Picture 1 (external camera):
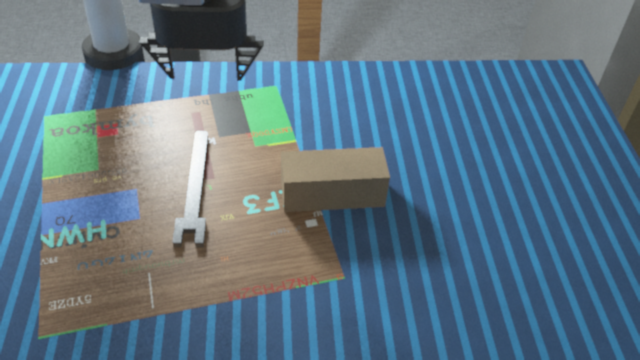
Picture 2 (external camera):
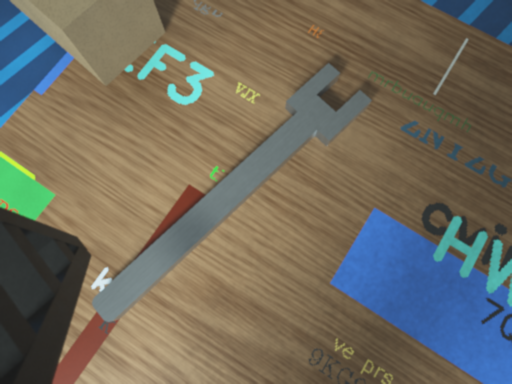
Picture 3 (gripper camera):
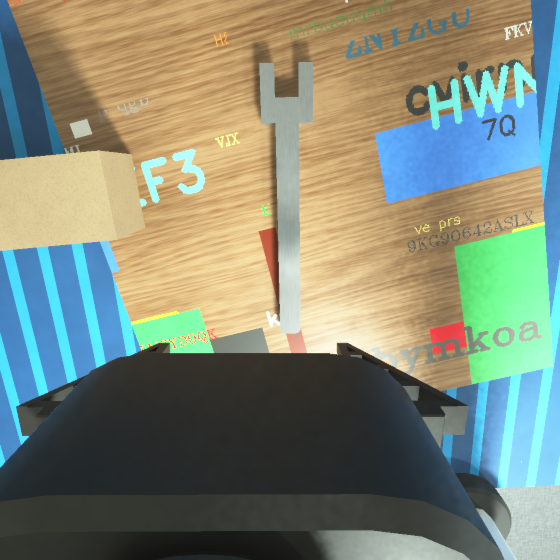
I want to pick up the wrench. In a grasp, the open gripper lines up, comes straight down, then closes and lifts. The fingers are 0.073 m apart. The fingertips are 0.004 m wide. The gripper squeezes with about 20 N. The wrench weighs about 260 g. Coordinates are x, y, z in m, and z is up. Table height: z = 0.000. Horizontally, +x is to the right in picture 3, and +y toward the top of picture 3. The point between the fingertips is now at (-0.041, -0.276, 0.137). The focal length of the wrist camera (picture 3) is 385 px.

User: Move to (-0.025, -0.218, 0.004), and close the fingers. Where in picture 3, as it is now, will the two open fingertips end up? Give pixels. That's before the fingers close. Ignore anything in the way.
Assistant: (235, 193) and (334, 194)

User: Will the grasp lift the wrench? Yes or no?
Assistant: Yes

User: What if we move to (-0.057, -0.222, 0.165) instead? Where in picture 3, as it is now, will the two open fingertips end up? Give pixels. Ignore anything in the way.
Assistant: (88, 233) and (308, 234)

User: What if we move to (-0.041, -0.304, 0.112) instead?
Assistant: (187, 372) and (327, 372)
